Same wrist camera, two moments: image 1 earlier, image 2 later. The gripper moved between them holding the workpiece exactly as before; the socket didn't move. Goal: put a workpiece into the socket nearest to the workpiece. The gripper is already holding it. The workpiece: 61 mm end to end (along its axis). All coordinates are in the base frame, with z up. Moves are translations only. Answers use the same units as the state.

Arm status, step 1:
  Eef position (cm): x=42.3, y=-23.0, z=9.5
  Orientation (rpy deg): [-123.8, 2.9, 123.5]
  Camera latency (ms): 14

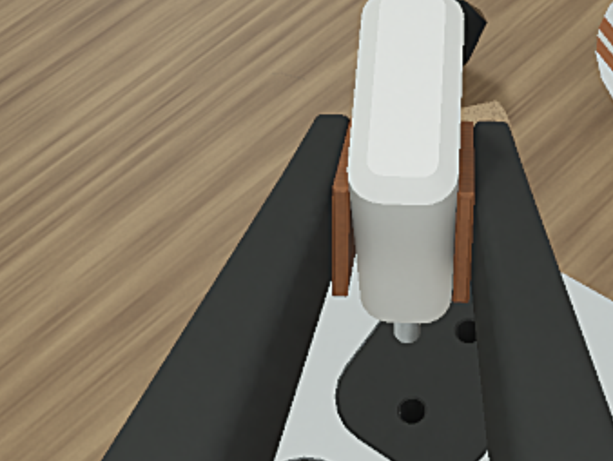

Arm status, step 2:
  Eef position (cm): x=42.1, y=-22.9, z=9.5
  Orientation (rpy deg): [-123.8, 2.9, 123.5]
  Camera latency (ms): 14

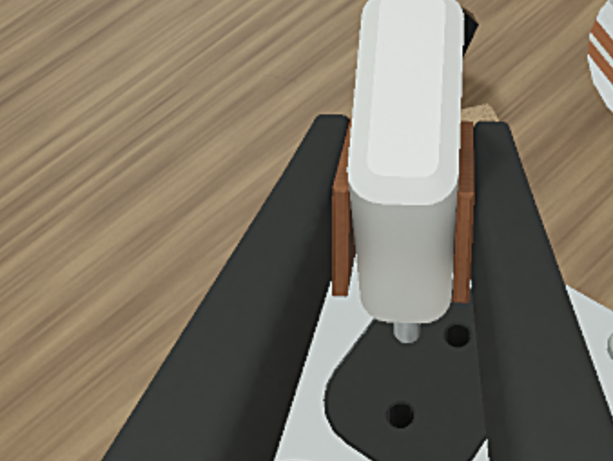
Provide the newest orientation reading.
[-123.8, 2.9, 123.5]
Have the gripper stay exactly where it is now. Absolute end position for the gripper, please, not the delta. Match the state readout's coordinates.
x=42.1, y=-22.9, z=9.5
